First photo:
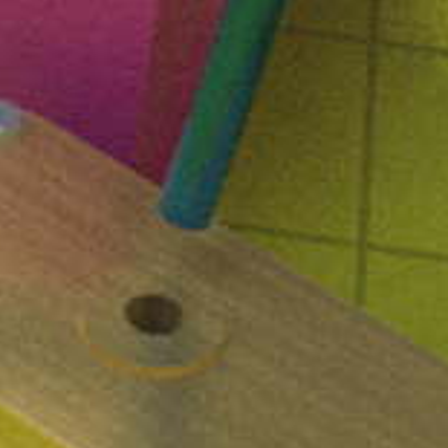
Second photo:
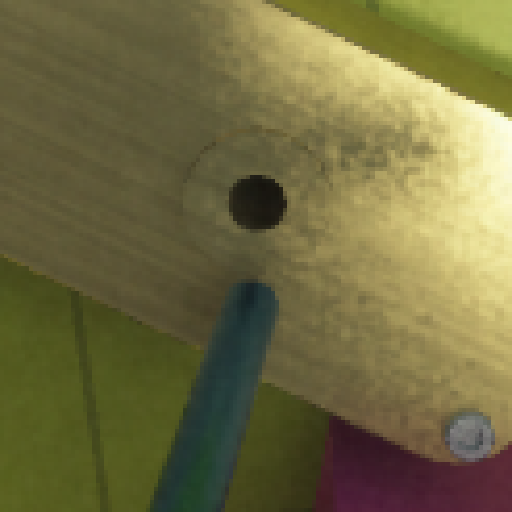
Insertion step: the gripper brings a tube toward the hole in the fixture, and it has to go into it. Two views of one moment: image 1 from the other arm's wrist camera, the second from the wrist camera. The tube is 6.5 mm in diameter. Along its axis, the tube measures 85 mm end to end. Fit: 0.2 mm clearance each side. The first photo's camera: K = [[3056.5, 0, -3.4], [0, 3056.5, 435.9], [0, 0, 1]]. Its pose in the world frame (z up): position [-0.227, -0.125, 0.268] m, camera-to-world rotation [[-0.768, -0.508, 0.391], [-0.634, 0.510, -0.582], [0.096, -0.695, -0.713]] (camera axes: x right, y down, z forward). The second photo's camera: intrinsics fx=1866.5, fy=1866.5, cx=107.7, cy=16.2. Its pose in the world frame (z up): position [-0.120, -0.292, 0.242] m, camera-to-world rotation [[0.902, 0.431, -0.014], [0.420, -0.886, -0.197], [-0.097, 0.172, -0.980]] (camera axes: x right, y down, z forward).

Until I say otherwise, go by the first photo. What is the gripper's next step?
Tilt the tube's back end 7° to the left and 5° nearer to the camera, pivoting on its tip. Shift the tube 1.3 mm to the left and 10.0 mm nearer to the camera. Then push it straight in.
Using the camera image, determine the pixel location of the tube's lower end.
(185, 212)
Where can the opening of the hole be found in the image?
(154, 314)
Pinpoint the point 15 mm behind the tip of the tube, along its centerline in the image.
(221, 108)
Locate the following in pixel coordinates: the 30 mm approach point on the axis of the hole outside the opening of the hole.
(191, 111)
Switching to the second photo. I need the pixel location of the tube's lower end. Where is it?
(251, 306)
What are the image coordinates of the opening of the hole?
(257, 203)
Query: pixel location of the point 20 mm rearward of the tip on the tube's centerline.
(225, 386)
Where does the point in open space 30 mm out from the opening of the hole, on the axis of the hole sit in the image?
(251, 284)
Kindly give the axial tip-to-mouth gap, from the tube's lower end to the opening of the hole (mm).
7.2
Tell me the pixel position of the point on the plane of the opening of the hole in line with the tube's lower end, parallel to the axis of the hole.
(252, 286)
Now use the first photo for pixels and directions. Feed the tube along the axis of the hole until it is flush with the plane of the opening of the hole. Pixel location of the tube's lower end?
(176, 259)
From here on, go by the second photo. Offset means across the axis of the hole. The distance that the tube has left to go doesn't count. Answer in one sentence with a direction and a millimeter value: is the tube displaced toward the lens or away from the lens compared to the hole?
It is displaced 10.1 mm away from the lens.
